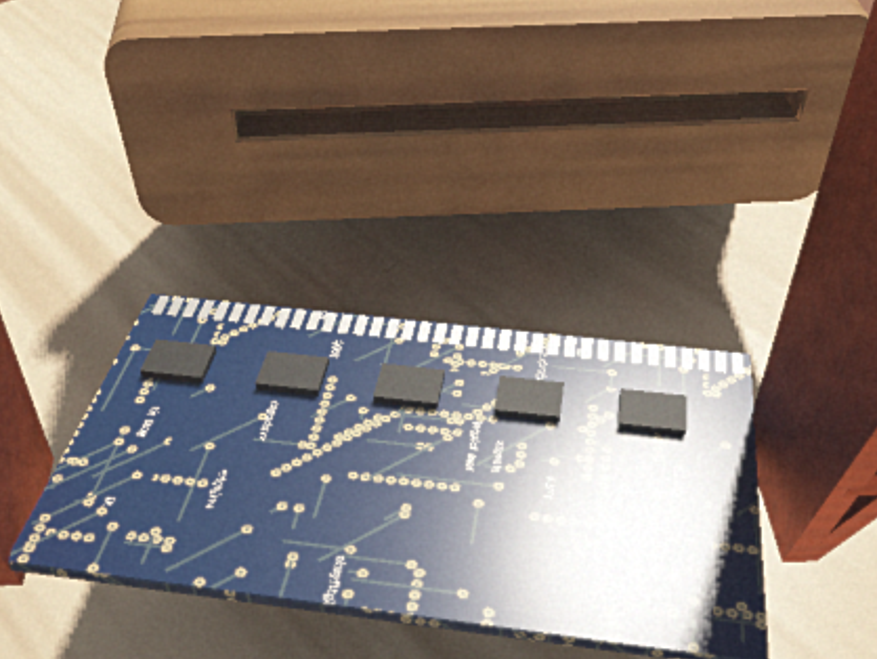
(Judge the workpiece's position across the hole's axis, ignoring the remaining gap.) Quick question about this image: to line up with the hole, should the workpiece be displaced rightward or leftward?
It should be displaced rightward.

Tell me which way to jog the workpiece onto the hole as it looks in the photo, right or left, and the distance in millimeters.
Right, 14.6 millimeters

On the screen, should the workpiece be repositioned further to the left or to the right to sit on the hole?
It should be repositioned further to the right.

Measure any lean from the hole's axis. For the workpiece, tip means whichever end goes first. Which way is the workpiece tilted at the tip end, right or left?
Right

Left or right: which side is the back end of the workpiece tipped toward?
Left

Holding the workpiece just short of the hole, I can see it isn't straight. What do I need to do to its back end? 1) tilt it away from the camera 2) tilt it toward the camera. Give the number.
1

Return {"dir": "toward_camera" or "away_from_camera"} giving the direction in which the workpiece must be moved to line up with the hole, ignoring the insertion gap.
{"dir": "toward_camera"}

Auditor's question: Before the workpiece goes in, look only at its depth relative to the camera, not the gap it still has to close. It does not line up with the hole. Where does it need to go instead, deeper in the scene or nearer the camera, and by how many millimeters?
Nearer the camera, 7.2 mm
